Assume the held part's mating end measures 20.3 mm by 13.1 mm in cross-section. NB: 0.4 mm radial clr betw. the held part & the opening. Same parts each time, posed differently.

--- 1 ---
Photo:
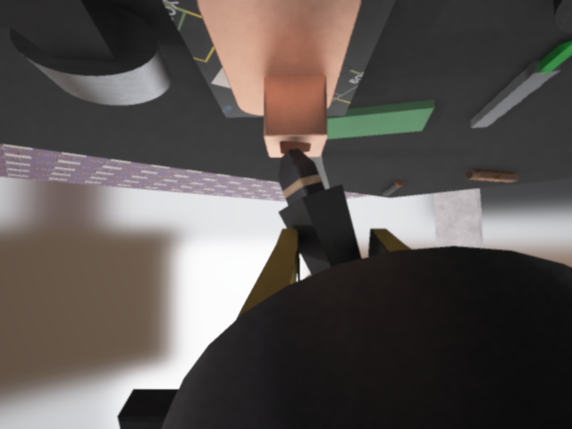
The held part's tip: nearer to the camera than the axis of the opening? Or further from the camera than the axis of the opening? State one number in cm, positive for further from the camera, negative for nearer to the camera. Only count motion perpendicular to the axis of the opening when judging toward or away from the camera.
0.2
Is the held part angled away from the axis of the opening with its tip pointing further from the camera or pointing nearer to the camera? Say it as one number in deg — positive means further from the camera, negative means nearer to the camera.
0
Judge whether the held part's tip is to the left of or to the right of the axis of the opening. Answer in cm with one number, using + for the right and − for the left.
-0.2
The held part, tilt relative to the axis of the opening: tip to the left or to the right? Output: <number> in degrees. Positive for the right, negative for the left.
-21
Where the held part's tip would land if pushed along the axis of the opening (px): [290, 149]
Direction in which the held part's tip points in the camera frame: [-0.36, -0.93, 0.08]

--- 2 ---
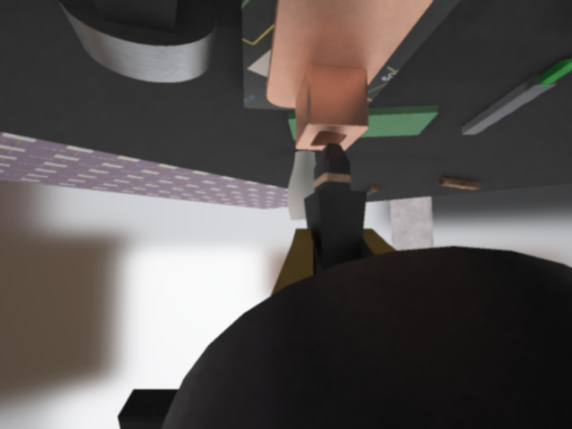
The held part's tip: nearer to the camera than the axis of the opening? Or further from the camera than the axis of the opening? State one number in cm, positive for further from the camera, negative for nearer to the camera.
0.2
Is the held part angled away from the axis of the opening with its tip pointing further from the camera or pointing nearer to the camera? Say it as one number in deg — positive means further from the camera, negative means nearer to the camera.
0
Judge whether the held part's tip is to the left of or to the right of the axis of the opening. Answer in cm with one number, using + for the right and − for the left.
0.1
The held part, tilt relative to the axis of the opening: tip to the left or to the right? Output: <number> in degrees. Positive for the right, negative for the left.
0
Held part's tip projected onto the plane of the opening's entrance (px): [331, 140]
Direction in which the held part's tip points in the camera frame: [0.00, -0.99, 0.10]

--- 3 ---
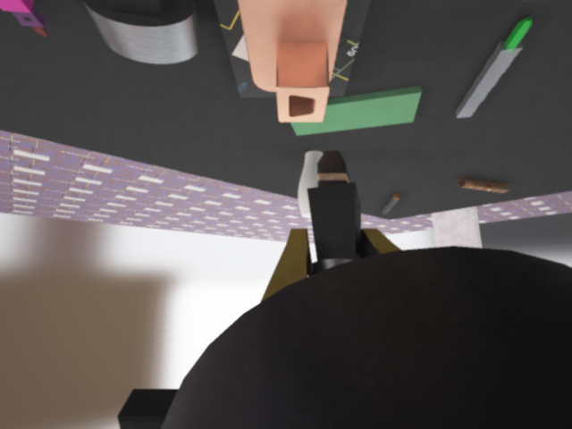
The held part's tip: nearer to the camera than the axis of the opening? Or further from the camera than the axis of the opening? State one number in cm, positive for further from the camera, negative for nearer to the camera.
-0.1
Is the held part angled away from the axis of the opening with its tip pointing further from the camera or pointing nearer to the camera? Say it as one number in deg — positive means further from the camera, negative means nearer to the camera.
8
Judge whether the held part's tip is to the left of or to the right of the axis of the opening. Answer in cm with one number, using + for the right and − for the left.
1.5
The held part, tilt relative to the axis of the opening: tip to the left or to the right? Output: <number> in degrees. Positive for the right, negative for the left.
-1
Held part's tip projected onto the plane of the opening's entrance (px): [331, 103]
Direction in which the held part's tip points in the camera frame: [0.00, -0.94, 0.35]

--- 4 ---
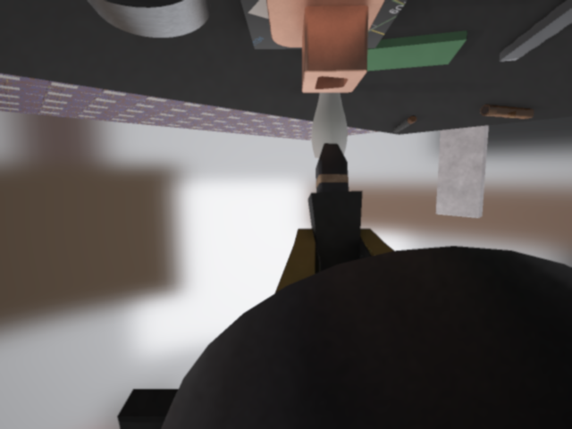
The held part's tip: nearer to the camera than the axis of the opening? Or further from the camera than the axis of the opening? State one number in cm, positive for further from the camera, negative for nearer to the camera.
-0.5
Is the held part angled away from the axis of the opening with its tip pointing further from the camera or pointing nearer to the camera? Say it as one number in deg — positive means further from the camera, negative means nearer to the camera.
10
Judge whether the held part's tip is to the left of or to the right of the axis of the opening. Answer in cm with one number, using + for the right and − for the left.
0.0
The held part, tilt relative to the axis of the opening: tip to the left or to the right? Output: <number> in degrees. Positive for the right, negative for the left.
-3
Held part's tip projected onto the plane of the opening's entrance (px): [330, 79]
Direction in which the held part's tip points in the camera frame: [-0.04, -1.00, 0.07]

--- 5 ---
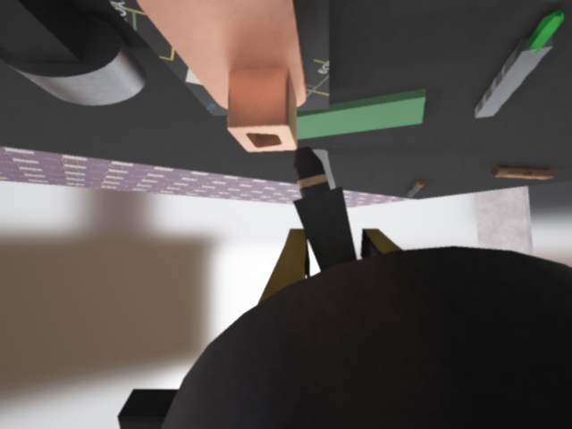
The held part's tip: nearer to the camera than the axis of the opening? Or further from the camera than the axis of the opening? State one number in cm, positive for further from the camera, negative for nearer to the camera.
0.2
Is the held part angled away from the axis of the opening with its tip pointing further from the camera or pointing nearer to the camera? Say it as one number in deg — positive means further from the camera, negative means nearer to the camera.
0
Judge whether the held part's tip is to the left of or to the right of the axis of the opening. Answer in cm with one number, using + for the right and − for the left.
1.7
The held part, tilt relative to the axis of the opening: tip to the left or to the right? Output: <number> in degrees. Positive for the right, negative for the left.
-16
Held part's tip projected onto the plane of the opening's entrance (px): [302, 141]
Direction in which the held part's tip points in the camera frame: [-0.28, -0.96, 0.09]

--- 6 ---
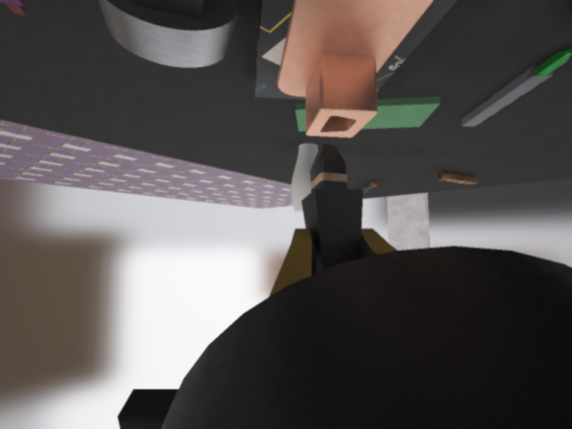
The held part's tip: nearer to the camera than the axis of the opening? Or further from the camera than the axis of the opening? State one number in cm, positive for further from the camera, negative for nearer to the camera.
-0.3
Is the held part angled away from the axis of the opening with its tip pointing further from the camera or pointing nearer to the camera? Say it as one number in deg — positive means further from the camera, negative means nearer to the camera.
2
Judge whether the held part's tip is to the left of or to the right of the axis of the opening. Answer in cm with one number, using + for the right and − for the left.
-0.6
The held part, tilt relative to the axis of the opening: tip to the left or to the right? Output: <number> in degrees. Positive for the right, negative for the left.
-2
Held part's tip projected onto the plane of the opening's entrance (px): [326, 123]
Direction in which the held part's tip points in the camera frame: [-0.04, -0.99, 0.14]
